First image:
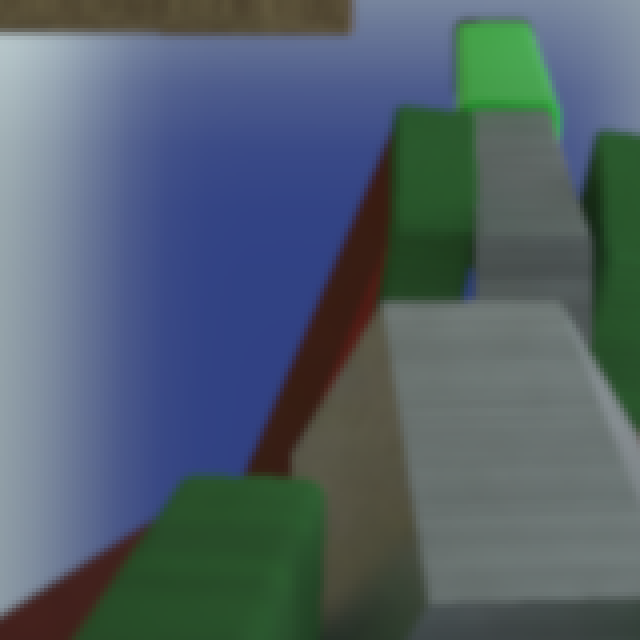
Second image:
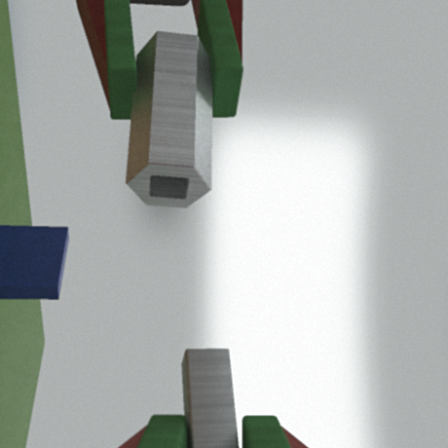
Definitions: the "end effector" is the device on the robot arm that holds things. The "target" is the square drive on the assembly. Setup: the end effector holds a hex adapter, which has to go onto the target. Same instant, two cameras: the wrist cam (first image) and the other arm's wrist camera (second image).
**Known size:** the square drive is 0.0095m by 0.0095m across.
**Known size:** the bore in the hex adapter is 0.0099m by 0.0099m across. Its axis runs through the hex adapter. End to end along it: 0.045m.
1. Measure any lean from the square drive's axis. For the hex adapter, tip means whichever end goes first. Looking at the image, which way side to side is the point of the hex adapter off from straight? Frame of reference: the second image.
Left

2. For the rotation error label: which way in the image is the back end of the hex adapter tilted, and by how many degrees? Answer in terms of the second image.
Right, 5°

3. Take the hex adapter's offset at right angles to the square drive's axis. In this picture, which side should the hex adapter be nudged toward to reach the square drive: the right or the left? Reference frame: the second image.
It should be nudged toward the right.

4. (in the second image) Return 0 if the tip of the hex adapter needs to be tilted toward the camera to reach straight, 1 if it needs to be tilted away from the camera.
0

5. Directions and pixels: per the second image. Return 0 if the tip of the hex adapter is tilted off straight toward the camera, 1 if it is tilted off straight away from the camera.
1
